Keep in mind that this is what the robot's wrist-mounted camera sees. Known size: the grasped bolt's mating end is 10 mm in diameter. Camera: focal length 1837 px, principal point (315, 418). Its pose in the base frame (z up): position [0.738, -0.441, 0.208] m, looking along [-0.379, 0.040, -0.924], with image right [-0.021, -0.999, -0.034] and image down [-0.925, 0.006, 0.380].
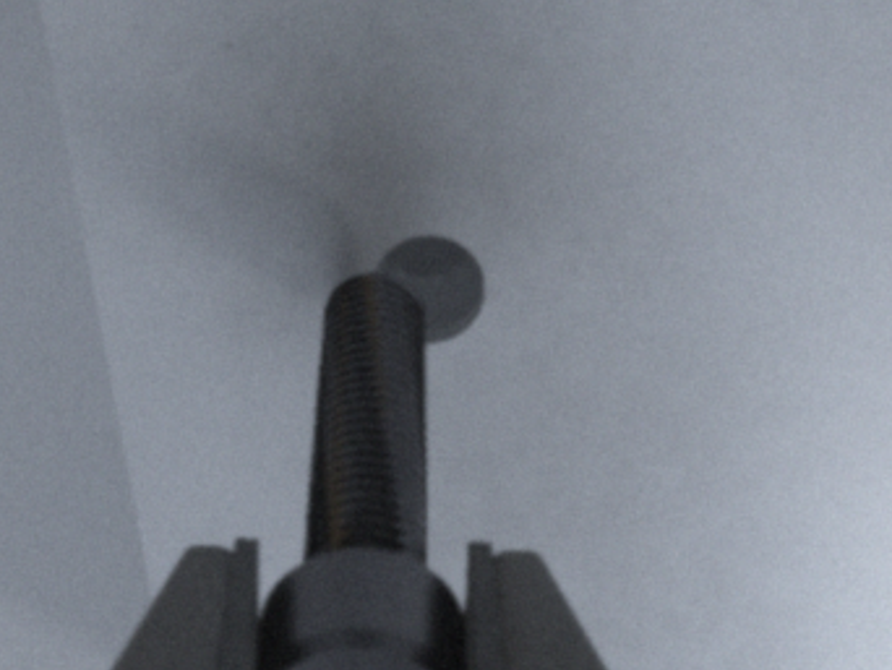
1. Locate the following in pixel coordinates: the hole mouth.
(428, 290)
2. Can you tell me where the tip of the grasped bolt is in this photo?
(374, 313)
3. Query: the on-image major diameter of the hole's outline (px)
114
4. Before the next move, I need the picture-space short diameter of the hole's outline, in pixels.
108
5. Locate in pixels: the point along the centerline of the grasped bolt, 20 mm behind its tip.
(369, 432)
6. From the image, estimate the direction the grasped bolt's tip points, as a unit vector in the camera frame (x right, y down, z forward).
[0.05, -0.56, 0.83]
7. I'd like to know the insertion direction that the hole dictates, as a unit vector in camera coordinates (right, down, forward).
[0.03, -0.38, 0.92]
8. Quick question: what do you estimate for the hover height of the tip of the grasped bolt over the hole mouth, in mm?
5.9
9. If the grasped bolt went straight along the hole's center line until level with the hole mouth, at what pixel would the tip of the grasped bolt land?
(374, 294)
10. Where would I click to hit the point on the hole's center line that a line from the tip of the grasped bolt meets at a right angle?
(429, 309)
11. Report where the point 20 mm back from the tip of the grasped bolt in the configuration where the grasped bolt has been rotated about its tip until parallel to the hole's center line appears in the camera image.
(373, 390)
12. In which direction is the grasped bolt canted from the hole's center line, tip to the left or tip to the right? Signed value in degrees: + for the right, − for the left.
+1
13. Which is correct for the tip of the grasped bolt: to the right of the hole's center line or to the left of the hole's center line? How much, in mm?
5.3 mm left
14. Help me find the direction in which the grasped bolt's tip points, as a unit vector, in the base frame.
[0.20, -0.02, -0.98]
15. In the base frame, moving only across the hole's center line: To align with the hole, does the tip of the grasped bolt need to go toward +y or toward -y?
-y
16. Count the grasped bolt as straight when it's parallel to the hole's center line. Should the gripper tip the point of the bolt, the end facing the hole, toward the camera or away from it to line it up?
Away from it
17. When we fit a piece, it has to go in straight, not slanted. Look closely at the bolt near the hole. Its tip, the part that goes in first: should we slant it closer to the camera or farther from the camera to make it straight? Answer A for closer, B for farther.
B
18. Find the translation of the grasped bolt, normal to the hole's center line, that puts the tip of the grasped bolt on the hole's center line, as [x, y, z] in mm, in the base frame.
[0.4, -5.3, 0.0]
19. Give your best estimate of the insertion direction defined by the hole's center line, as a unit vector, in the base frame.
[0.00, 0.00, -1.00]
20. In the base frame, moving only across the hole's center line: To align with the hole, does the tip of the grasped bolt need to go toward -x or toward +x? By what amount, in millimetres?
0.4 mm +x
